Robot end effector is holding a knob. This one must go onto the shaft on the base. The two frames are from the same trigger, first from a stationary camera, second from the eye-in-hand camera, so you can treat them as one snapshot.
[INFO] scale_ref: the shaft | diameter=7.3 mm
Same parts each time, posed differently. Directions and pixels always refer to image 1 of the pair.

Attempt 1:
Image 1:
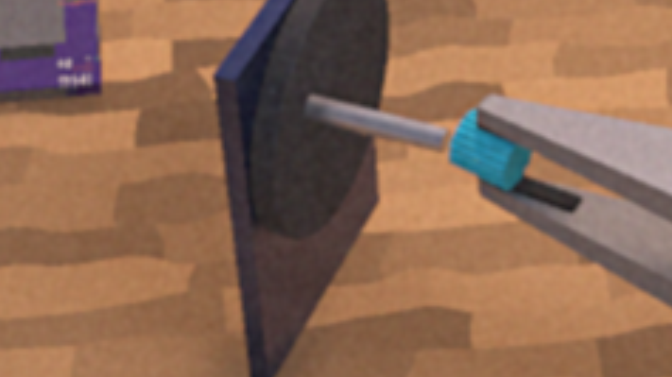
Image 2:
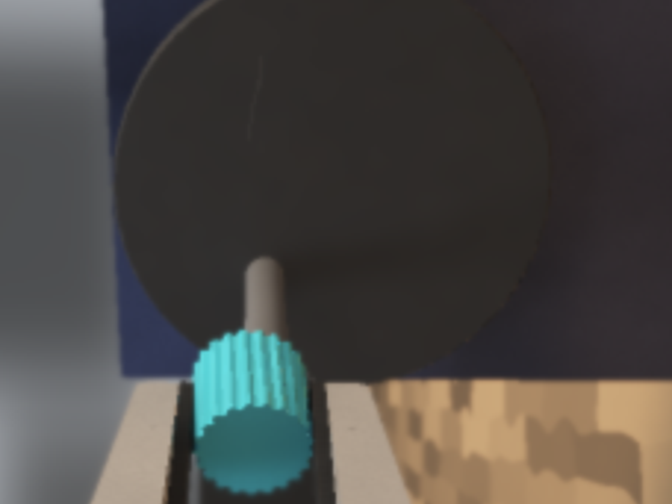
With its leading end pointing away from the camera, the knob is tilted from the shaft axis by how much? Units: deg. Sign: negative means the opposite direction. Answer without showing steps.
6
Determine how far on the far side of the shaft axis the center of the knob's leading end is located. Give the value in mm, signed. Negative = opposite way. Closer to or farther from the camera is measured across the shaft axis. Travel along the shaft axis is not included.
-1
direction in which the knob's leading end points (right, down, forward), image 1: [-0.90, -0.40, 0.18]

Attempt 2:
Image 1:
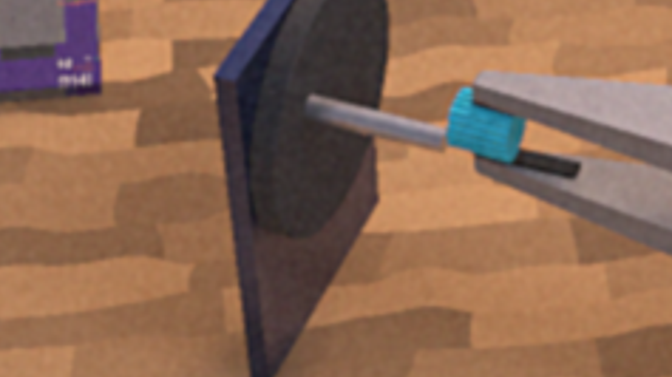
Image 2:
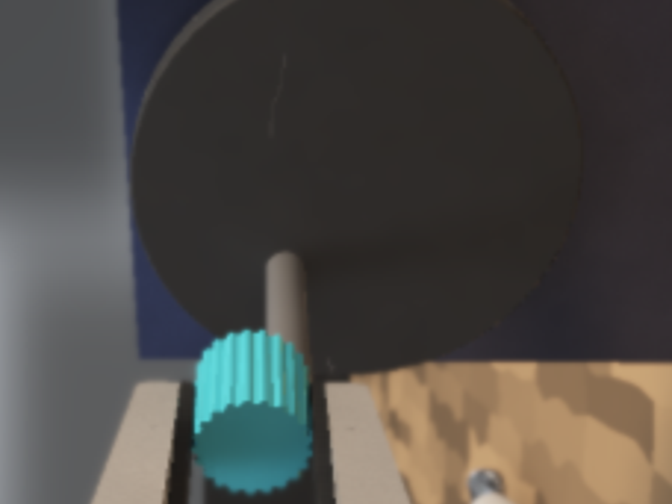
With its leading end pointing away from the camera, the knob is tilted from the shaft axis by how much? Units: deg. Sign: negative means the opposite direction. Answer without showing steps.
1
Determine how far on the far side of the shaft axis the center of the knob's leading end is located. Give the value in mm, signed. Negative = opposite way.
-1
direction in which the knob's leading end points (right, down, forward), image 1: [-0.96, -0.26, 0.08]

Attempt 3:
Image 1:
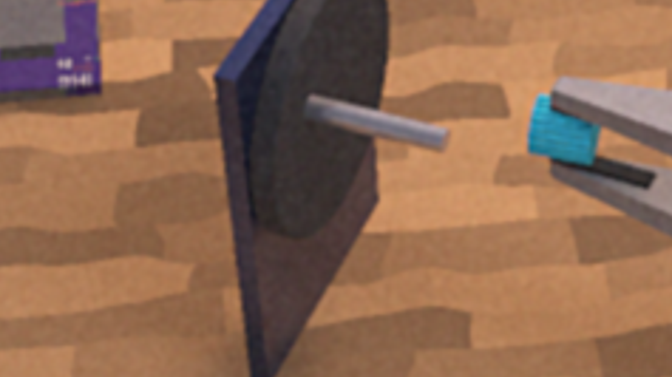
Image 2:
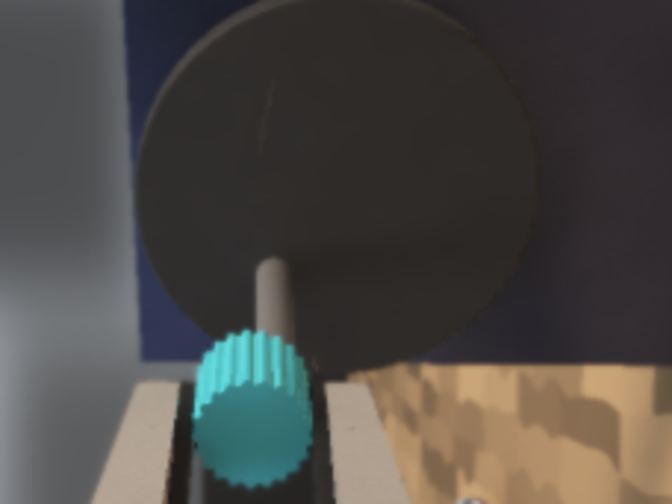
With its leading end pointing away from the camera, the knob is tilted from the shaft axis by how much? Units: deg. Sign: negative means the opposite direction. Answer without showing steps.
-4
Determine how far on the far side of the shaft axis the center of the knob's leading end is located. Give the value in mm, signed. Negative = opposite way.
5
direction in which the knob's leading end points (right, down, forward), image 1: [-0.98, -0.18, 0.00]

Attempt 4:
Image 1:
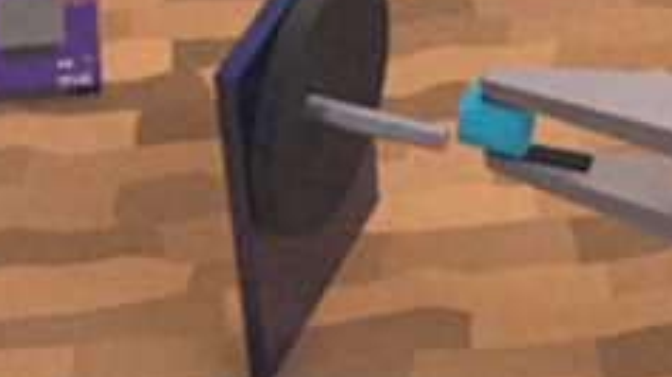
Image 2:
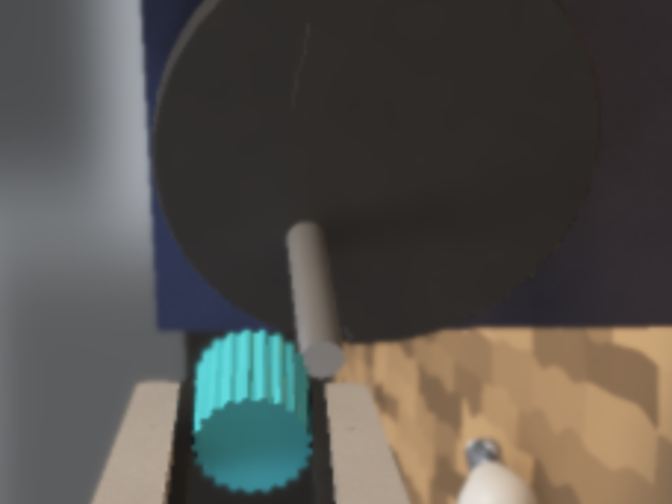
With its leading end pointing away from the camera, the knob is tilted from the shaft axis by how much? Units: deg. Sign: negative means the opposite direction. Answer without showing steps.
0
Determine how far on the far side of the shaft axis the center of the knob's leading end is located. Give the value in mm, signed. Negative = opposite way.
-7
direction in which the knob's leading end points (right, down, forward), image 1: [-0.98, -0.20, 0.07]

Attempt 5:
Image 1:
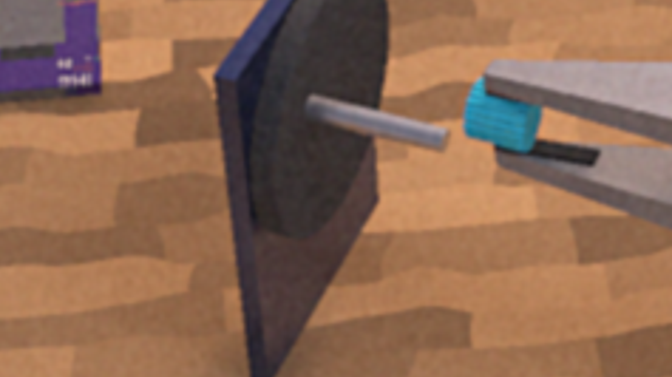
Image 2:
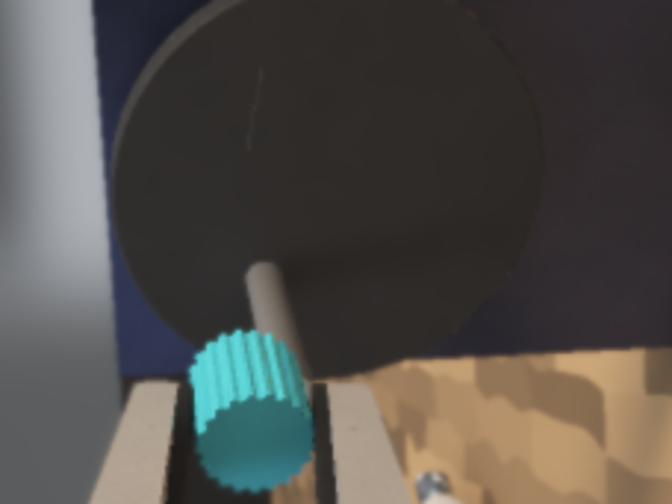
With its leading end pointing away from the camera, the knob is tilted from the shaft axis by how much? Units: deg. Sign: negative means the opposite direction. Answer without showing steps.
0
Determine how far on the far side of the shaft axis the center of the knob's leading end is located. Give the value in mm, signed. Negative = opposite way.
-1
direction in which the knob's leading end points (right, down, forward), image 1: [-0.97, -0.24, 0.07]
